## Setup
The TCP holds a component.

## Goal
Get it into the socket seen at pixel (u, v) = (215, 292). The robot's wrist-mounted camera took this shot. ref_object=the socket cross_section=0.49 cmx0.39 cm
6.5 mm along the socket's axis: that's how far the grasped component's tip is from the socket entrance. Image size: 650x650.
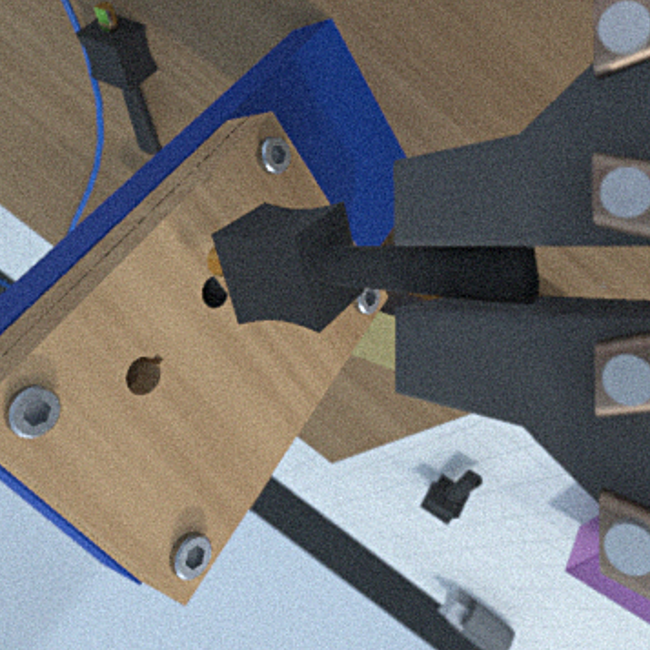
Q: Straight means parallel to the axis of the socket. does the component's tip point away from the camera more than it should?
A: no

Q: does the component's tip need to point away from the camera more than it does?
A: yes

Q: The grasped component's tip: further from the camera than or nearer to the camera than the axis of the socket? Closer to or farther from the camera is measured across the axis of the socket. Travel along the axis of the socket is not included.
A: Nearer

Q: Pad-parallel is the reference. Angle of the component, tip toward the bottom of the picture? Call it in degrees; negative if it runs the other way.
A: -1

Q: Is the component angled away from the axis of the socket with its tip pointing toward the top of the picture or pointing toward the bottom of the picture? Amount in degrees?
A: Up, 1°

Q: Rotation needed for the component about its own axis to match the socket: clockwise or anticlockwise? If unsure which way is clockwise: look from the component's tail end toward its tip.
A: Anticlockwise

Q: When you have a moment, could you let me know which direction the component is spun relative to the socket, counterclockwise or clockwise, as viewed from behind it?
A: Clockwise

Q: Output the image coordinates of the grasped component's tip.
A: (217, 260)

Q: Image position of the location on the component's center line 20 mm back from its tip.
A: (326, 265)

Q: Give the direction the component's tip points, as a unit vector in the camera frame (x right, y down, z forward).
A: [-0.86, 0.00, 0.52]

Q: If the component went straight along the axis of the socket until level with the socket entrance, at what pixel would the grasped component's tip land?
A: (192, 260)

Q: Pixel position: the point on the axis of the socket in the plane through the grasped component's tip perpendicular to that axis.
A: (240, 293)
